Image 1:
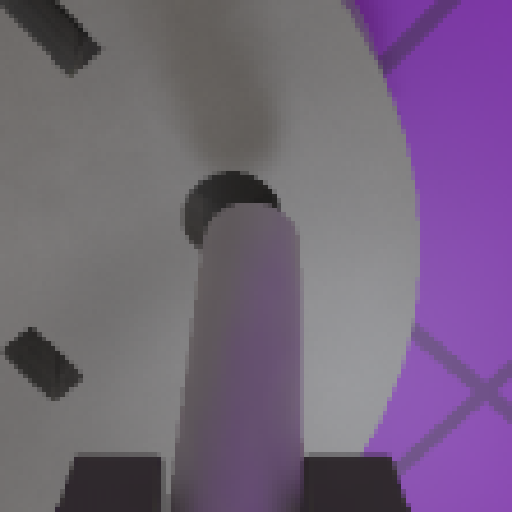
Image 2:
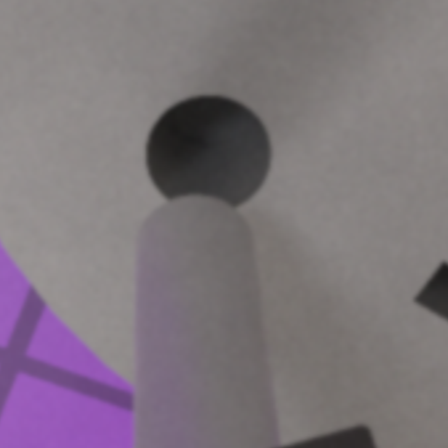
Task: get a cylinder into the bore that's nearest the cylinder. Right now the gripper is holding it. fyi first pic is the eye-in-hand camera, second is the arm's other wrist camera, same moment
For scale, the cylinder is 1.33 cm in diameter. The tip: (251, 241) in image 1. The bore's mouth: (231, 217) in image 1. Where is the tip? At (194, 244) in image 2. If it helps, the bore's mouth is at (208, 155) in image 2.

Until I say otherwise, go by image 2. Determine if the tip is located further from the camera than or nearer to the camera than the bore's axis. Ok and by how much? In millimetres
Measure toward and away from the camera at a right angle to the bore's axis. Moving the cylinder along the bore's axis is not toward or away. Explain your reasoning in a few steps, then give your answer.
Image 2: tip at (194, 244), bore at (208, 155)
Image 1: tip at (251, 241), bore at (231, 217)
Let g be the gap along the axis, d the offset away from image 2's camera, and s the offset to the right in image 2
s ≈ -1.5 mm
In image 2 it looks 9.7 mm out along the axis: 0.39 g + 0.92 d + 0.01 s = 9.7
In image 1 it looks 3.3 mm out along the axis: 0.4 g - 0.86 d - 0.3 s = 3.3
Solving: g = 15.6 mm, d = 3.9 mm
Answer: 3.9 mm further

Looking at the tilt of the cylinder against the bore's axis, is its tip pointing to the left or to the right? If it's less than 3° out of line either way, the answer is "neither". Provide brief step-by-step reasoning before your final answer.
Tip at (194, 244)
30 mm back along its center line: (202, 378)
If it were straight, that would be at (191, 382)
The difference has a component of 10.8 px to the right
At about 10.34 px/mm, that's 10.8 / 10.34 = 1.0 mm
Its rear end leans asin(1.0 / 30) = 2° that way, so its tip points to the left
Answer: neither

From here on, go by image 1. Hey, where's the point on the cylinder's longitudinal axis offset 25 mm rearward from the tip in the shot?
(246, 328)

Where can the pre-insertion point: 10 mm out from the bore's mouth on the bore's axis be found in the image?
(231, 245)

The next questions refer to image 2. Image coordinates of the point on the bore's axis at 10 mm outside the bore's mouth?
(208, 191)

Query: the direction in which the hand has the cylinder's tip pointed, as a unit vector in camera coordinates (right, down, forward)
[-0.01, -0.57, 0.82]

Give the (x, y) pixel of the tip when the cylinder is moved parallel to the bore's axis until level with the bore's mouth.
(195, 186)

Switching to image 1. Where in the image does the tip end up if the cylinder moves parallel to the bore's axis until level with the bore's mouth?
(250, 197)

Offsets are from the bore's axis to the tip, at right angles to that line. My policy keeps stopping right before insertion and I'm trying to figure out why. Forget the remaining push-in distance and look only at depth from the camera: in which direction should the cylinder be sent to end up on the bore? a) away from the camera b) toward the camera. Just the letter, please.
a

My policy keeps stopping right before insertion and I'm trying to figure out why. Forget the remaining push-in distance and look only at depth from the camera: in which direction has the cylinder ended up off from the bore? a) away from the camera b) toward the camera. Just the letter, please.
b

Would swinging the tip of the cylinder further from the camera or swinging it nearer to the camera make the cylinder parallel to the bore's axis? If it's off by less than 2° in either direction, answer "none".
none
